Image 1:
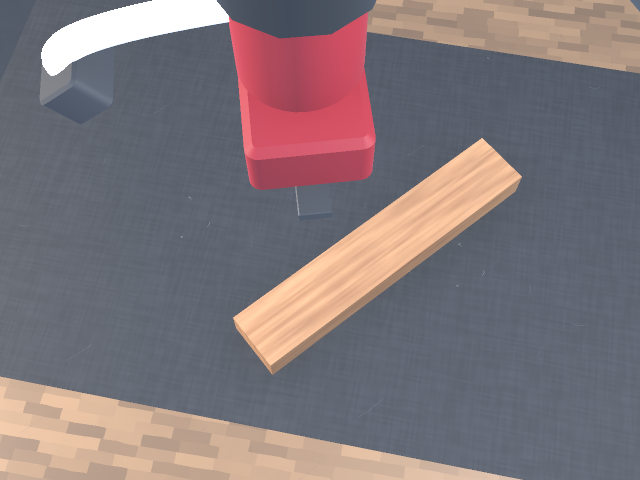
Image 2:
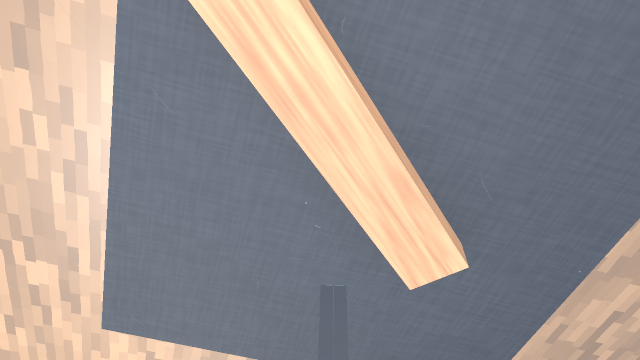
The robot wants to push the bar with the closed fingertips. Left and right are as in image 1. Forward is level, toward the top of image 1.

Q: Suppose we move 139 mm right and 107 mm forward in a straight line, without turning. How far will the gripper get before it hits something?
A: All the way
